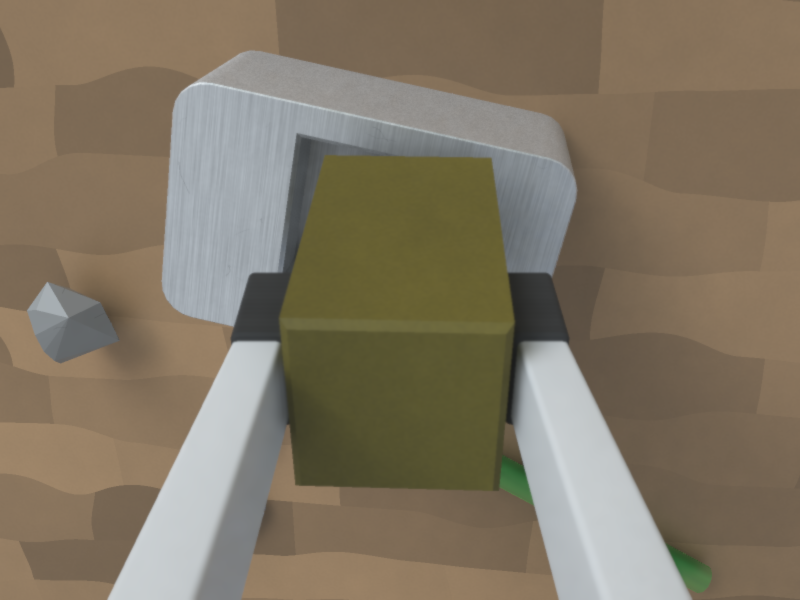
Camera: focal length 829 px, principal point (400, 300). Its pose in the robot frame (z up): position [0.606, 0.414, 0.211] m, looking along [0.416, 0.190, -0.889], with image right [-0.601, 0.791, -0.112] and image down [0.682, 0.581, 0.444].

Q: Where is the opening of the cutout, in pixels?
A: (365, 229)
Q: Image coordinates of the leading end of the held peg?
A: (407, 227)
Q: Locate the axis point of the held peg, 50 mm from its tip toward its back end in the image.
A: (399, 370)
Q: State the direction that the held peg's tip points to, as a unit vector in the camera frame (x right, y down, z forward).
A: [0.04, -0.55, 0.84]
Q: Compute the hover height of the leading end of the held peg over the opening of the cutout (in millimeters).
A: 5.8 mm
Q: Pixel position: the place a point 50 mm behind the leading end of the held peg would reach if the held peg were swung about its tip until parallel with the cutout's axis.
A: (375, 340)
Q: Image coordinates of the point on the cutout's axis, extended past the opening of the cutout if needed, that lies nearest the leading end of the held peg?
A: (361, 239)
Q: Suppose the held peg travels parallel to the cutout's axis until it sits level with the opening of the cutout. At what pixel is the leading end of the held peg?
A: (410, 217)
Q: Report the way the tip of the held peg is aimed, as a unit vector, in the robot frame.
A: [-0.05, -0.13, -0.99]
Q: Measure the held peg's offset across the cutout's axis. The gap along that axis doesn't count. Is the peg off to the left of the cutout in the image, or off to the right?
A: It's off to the right.
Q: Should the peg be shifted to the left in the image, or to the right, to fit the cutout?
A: It should be shifted to the left.
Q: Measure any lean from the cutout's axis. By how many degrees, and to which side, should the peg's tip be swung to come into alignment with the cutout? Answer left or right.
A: 6 degrees, right
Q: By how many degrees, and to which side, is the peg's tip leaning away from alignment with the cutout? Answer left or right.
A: 6 degrees, left
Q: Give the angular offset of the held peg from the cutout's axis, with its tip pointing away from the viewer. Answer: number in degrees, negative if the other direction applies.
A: -5
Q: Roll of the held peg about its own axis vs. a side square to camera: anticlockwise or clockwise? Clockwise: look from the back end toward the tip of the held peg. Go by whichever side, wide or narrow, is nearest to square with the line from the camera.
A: anticlockwise
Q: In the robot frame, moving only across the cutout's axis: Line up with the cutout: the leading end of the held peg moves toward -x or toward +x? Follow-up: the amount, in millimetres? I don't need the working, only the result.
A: +x, 8.7 mm
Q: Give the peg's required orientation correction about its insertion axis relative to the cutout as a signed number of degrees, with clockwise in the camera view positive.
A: 10°
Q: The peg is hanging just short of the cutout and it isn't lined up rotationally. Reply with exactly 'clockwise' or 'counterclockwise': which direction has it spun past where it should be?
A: counterclockwise
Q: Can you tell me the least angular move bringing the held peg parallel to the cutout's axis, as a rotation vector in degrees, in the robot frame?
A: [7, -3, 0]
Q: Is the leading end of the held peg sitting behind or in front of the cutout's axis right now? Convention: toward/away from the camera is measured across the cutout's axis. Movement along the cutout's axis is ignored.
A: in front
